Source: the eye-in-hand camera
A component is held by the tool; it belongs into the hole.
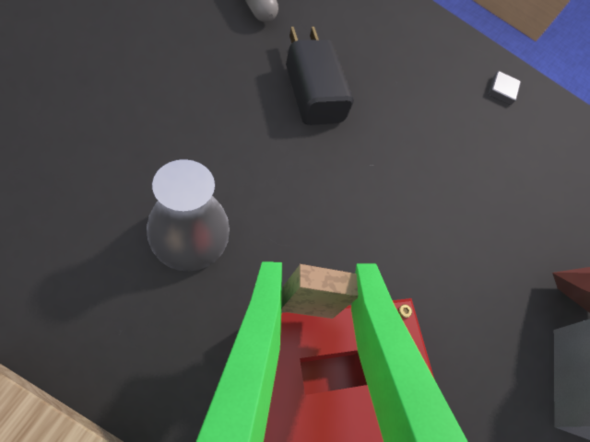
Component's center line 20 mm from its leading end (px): (327,282)
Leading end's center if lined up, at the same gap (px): (344,366)

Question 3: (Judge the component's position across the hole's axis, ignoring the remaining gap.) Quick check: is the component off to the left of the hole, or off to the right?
It's off to the left.

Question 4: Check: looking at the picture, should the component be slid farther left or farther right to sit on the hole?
Farther right

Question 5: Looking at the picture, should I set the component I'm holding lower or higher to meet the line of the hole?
lower
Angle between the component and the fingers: 67 deg
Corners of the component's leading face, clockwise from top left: (279,290), (331,298), (332,318), (279,311)
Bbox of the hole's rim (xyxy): [299, 349, 370, 395]
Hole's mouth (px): (335,371)

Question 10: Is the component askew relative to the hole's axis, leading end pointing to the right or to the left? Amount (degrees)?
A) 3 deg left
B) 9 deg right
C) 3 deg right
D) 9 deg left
D

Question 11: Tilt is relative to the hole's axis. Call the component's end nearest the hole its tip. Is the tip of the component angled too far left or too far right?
Too far left

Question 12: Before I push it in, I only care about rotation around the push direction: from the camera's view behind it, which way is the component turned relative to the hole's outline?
Clockwise

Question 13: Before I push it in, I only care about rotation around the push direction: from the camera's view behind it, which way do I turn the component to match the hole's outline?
Counterclockwise
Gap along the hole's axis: 11.7 mm
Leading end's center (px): (306,304)
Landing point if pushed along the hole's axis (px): (300,312)

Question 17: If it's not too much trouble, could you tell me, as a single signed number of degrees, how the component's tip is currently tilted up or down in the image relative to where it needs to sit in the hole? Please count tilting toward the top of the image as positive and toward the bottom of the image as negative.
-6°

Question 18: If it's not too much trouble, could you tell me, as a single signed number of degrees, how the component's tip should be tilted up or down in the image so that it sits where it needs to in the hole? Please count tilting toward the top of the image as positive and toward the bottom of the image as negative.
+6°
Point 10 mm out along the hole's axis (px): (342,367)
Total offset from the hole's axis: 24.9 mm
